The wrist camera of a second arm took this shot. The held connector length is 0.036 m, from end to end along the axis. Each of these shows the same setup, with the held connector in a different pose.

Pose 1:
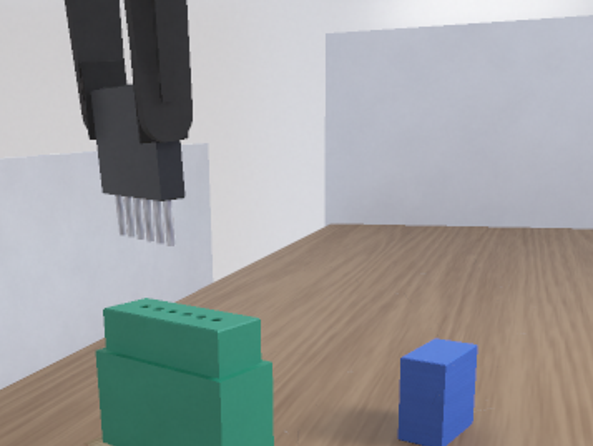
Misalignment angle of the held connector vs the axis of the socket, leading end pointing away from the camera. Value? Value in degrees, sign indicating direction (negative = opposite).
+1.2

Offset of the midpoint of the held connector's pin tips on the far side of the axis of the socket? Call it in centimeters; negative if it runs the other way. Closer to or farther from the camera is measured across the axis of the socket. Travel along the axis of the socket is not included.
-0.44

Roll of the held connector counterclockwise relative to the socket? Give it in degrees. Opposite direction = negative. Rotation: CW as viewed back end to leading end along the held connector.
-15.7

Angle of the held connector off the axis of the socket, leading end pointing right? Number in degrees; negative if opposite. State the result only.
+2.4

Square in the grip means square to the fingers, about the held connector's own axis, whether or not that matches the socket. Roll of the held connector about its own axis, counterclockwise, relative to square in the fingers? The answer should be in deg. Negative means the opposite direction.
+4.4

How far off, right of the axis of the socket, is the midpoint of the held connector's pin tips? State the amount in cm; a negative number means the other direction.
-0.71
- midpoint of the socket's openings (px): (178, 312)
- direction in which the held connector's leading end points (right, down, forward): [0.07, 0.95, 0.30]

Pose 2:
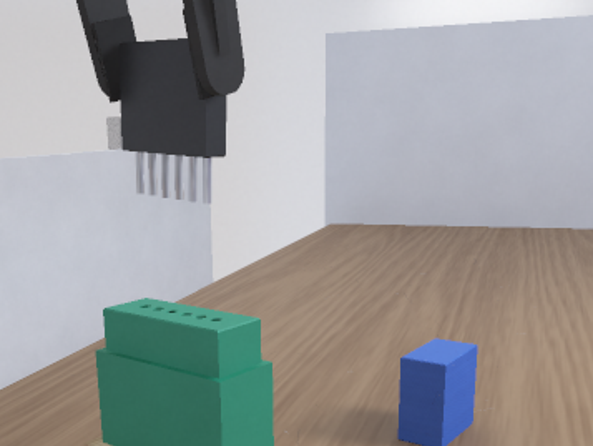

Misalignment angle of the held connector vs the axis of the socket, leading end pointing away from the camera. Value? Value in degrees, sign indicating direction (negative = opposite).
+2.0

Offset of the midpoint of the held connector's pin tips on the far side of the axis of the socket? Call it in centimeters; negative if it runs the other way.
-0.20

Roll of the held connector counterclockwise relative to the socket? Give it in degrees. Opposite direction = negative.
-5.3

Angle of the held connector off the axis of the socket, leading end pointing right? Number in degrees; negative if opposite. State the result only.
-1.8

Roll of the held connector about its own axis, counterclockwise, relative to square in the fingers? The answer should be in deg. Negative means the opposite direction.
-0.1

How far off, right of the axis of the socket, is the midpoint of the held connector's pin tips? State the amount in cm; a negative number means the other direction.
-0.02
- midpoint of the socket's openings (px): (178, 312)
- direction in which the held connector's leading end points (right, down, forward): [-0.01, 0.95, 0.30]

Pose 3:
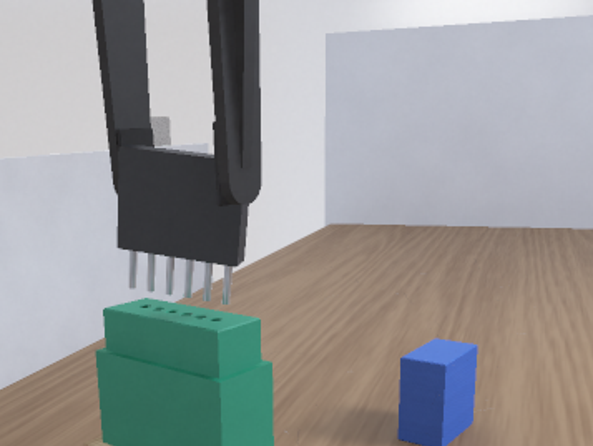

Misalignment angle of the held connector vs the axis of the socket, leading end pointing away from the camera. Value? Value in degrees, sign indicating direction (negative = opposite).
+6.6

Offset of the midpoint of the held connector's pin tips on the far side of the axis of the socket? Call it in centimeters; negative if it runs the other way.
+0.02

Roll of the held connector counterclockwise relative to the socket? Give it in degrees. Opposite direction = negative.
+24.1

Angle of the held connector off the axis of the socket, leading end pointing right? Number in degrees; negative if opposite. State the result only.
-5.3

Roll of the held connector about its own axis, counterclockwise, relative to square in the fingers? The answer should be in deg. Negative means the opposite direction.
+24.0

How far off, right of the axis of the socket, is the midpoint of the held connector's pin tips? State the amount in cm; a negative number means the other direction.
+0.01
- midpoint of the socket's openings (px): (178, 312)
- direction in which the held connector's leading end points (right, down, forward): [-0.08, 0.92, 0.37]

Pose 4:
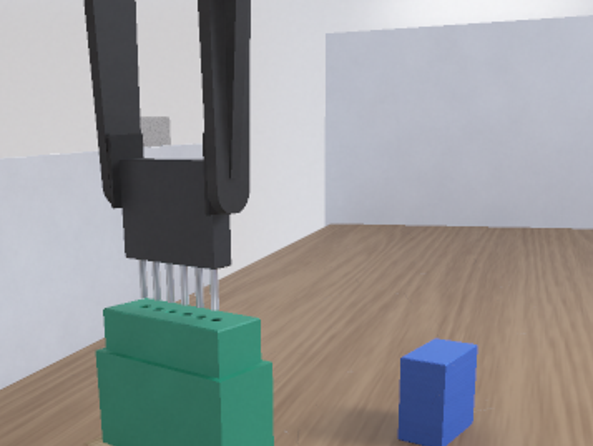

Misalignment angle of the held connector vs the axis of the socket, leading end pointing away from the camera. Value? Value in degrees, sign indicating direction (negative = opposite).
0.0

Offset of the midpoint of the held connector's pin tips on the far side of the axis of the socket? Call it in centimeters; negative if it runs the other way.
0.00

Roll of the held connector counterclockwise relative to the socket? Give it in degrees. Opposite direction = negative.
0.0

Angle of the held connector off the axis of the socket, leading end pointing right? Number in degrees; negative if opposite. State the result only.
0.0

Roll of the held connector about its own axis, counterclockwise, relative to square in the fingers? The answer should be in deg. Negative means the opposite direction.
0.0

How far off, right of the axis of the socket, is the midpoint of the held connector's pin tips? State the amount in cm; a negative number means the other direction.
0.00
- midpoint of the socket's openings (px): (178, 312)
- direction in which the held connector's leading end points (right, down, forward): [0.03, 0.96, 0.27]

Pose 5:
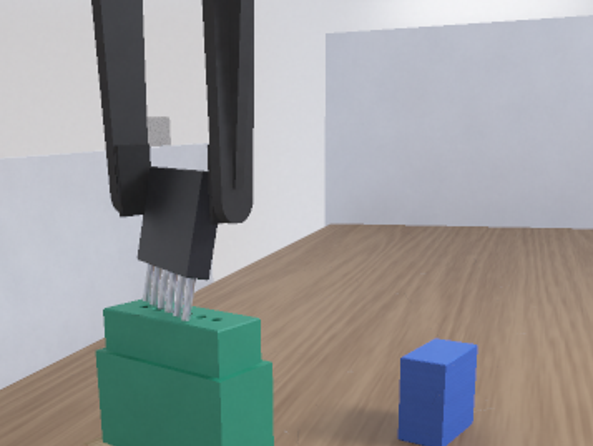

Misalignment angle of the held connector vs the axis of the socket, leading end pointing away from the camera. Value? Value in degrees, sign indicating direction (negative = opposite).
-4.9

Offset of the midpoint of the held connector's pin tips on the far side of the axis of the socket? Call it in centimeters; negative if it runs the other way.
+0.20

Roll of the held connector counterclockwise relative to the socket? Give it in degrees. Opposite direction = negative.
-20.6

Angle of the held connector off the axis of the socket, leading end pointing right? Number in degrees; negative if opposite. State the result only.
-11.4

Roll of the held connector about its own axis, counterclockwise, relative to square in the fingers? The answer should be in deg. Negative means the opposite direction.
-20.1

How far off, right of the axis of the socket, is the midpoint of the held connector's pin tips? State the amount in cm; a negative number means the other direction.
-0.36
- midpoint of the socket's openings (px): (178, 312)
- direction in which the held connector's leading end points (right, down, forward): [-0.16, 0.97, 0.17]

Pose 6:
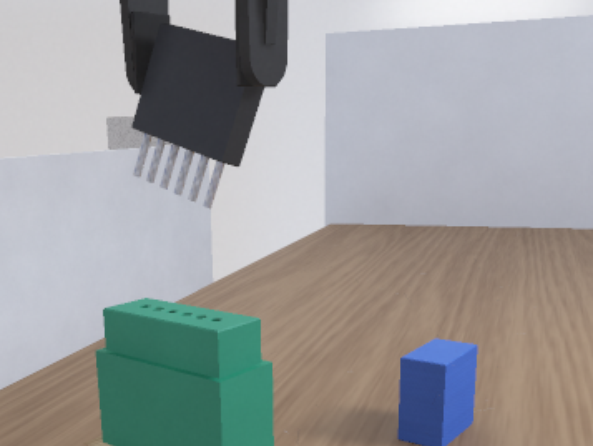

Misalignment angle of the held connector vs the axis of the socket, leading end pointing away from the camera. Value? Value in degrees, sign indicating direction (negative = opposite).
+1.8

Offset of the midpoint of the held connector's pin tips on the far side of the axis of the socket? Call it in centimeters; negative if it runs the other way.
-0.69

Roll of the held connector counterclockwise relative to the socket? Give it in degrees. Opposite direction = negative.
-1.8

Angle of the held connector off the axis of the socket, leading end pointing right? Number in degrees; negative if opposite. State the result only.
-19.3

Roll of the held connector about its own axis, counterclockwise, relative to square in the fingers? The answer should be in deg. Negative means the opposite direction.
+4.7

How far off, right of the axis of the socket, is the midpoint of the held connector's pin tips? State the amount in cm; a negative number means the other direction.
-0.06
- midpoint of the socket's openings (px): (178, 312)
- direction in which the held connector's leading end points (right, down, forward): [-0.31, 0.91, 0.26]

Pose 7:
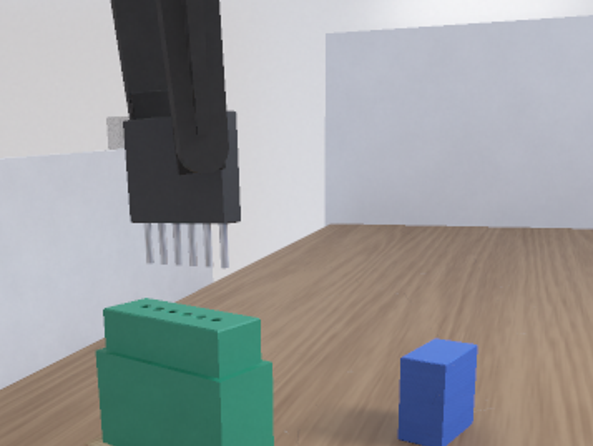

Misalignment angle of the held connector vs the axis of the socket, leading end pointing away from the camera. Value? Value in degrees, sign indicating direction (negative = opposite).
-2.9

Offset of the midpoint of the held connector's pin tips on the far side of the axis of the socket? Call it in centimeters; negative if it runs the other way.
-0.24

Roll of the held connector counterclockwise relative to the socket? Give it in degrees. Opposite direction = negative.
+1.3

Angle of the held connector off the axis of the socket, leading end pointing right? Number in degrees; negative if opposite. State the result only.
+0.9

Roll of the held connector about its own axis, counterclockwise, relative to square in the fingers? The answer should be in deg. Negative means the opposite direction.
+27.8

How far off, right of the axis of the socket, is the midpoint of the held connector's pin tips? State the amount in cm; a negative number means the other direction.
+0.24
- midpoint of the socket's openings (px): (178, 312)
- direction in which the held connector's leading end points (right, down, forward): [0.04, 0.97, 0.23]
